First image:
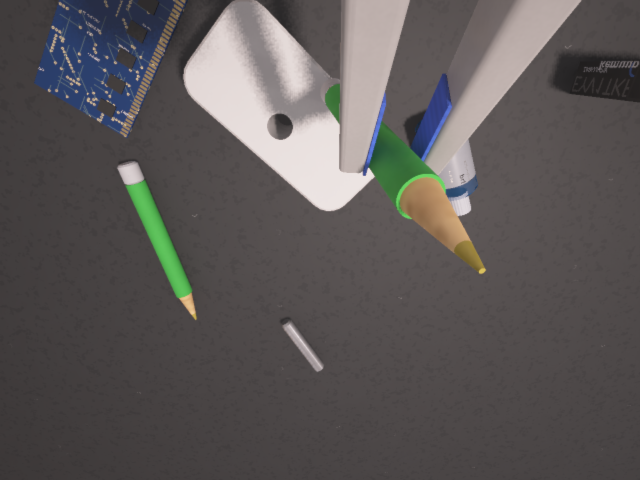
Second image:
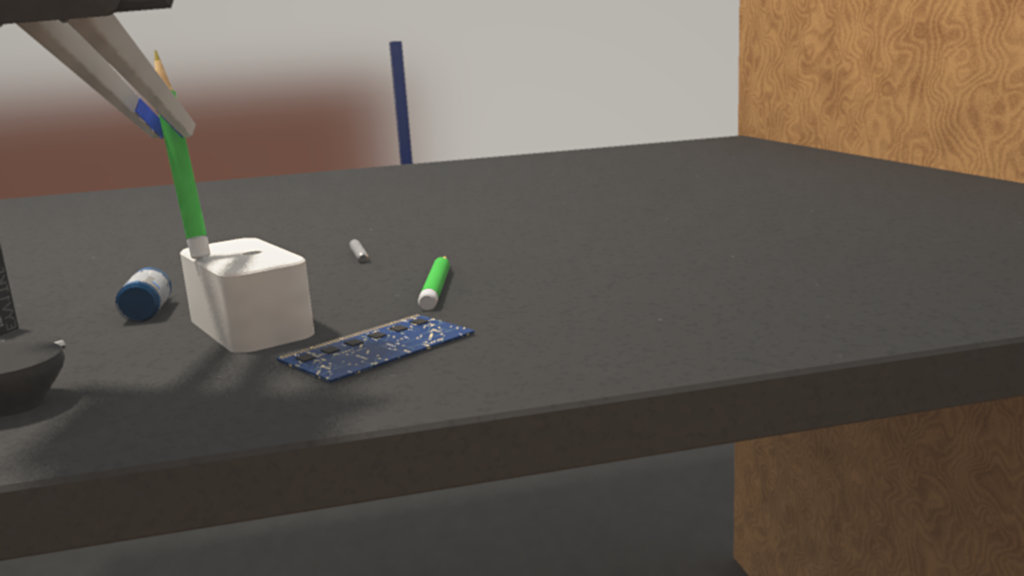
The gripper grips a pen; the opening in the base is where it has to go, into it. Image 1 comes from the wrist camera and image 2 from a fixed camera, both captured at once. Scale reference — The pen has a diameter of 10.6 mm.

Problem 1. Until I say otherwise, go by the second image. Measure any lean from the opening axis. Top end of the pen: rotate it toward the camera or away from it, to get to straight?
Toward
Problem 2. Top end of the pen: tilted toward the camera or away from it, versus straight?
Away
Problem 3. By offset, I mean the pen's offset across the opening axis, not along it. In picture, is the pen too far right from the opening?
No
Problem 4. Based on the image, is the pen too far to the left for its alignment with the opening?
Yes
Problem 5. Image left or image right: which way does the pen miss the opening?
Image left
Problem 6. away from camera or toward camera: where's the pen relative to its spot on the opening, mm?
toward camera, 0.8 mm
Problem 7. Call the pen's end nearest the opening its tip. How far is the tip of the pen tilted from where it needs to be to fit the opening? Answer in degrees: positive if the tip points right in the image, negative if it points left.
+4°
